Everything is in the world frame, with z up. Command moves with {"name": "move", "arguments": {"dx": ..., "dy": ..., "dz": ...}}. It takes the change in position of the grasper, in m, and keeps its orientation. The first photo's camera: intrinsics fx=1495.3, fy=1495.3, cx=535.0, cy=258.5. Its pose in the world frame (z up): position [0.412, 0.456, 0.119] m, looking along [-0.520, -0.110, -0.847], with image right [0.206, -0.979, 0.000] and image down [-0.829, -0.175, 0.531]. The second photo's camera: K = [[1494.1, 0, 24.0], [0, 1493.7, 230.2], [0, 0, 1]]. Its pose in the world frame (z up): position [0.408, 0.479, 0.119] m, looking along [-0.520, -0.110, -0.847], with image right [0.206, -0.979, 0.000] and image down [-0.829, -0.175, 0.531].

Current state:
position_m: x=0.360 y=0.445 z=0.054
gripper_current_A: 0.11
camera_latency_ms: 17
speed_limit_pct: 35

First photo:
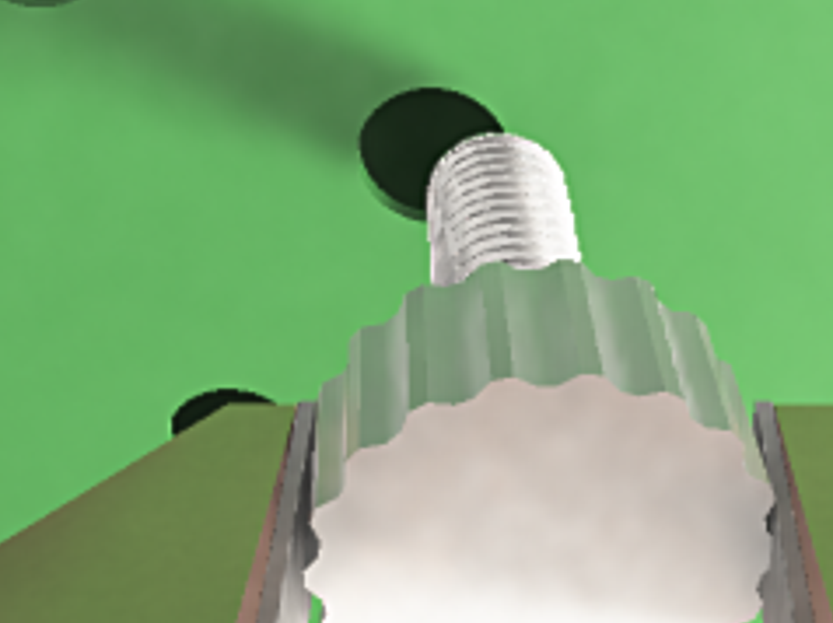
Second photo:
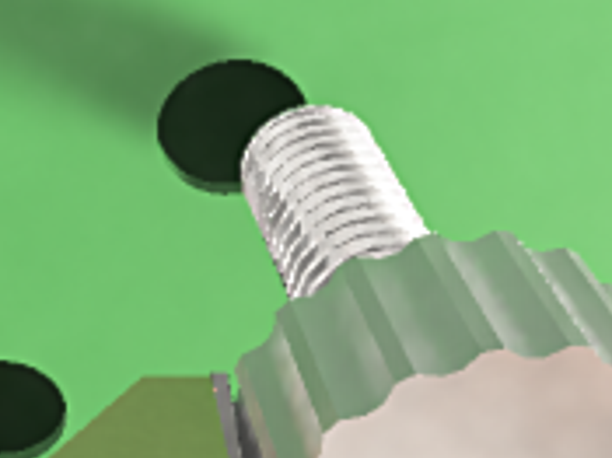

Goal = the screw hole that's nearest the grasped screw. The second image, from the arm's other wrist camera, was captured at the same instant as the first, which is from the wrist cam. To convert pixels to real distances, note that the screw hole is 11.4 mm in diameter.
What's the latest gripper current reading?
0.11 A
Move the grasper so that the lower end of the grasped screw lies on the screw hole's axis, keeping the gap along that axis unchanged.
{"name": "move", "arguments": {"dx": -0.001, "dy": 0.005, "dz": 0.000}}
